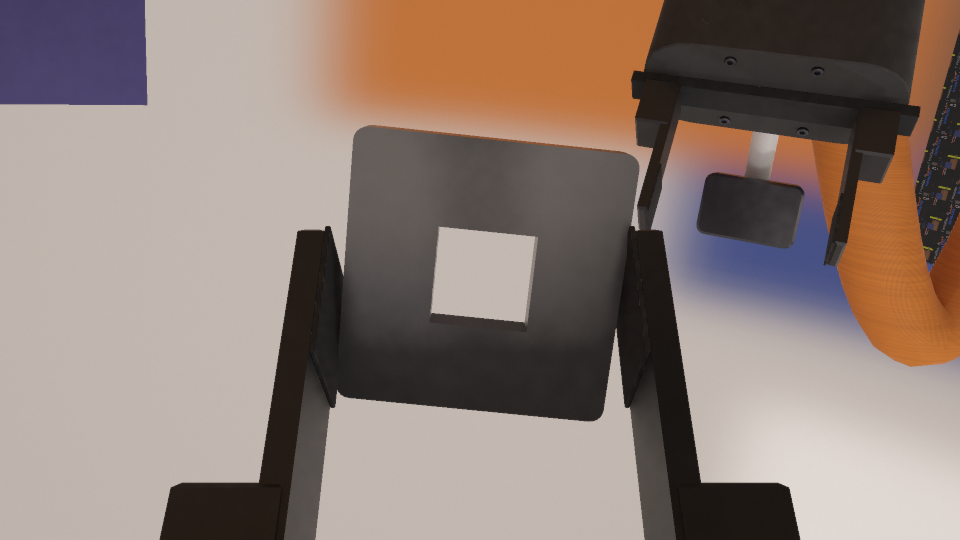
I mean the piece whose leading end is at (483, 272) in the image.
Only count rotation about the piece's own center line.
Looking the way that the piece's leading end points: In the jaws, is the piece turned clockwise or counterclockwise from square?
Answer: clockwise

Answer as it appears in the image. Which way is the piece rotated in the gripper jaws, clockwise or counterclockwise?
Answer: clockwise

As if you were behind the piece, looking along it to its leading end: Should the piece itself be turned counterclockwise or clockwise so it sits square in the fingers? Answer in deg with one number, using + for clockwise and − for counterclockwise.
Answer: -6
